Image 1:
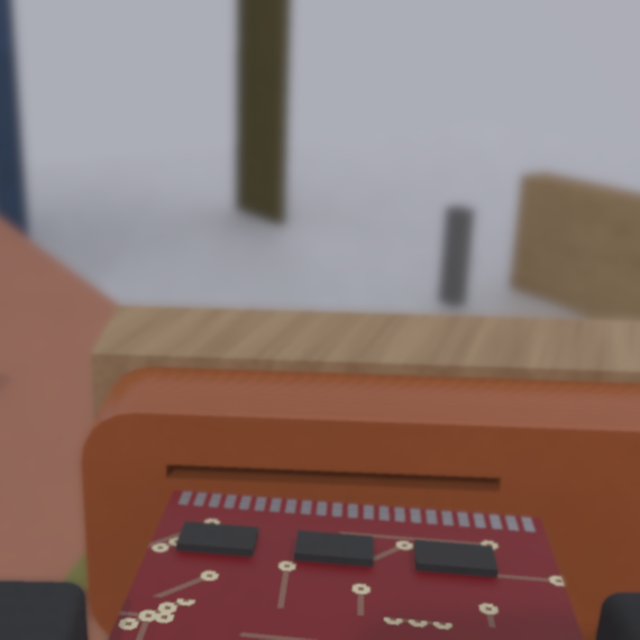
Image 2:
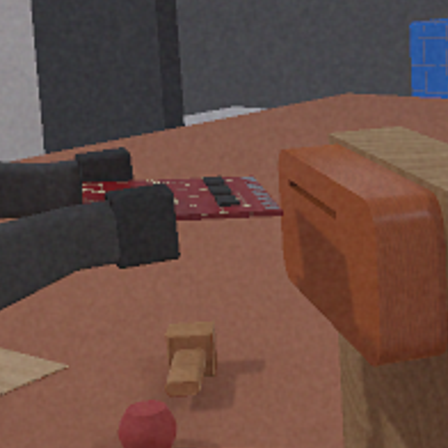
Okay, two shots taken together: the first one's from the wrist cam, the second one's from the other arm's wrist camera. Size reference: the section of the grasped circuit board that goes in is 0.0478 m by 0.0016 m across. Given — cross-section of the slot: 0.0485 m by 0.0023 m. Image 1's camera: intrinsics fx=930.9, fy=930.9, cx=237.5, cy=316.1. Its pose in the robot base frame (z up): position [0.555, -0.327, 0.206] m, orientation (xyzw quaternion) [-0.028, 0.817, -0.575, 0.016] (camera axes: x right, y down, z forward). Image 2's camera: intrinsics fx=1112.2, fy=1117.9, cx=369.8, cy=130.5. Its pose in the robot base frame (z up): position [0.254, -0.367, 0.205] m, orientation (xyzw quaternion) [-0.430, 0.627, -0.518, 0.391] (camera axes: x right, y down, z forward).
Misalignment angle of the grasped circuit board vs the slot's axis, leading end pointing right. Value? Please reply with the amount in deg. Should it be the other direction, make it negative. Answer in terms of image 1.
3
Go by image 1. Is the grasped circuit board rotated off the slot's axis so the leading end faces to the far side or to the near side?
Far side
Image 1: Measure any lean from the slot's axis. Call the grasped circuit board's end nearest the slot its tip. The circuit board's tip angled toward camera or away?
away
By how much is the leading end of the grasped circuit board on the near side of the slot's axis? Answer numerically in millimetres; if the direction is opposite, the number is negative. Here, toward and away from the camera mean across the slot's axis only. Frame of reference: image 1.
2.5
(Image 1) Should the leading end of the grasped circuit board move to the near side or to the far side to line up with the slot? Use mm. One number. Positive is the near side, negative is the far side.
-2.5
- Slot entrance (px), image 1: [331, 478]
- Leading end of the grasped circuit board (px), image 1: [352, 508]
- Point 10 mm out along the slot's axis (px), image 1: [333, 514]
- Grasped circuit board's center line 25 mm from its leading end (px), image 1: [347, 620]
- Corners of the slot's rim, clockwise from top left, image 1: [166, 464], [500, 478], [499, 491], [166, 478]
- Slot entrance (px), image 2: [310, 197]
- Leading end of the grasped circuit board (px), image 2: [267, 194]
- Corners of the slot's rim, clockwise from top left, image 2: [288, 178], [335, 211], [335, 220], [288, 186]
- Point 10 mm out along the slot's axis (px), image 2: [275, 201]
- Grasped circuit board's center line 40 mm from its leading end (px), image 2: [118, 200]
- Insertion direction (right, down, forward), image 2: [0.95, -0.09, 0.31]
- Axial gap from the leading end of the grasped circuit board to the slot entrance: 12.8 mm
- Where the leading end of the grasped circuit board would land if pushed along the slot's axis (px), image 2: [312, 189]
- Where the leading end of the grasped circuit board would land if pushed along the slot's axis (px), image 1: [348, 461]
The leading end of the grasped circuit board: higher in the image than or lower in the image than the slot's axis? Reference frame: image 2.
Higher
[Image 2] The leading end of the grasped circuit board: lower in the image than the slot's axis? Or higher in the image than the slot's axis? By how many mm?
Higher, 2.2 mm
